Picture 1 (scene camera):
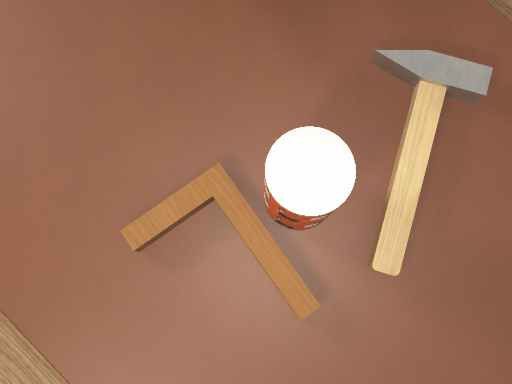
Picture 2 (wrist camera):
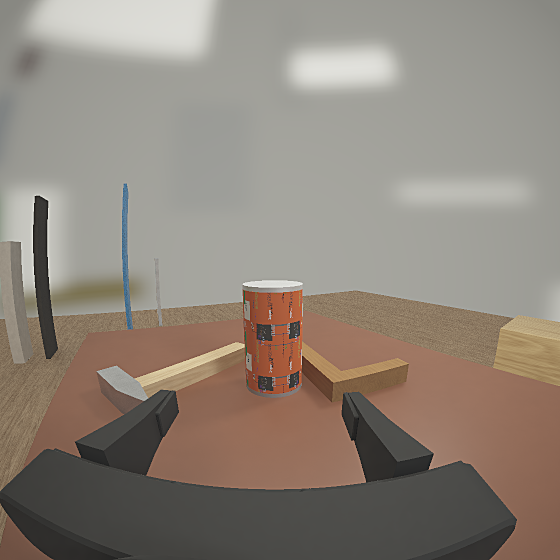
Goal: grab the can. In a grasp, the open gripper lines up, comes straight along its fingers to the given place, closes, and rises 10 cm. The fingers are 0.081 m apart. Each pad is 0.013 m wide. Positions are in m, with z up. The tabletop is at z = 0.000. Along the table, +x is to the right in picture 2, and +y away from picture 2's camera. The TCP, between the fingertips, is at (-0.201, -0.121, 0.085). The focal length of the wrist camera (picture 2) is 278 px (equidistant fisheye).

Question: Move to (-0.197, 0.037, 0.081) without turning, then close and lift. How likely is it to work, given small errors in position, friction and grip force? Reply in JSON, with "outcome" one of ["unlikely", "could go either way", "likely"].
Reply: {"outcome": "unlikely"}
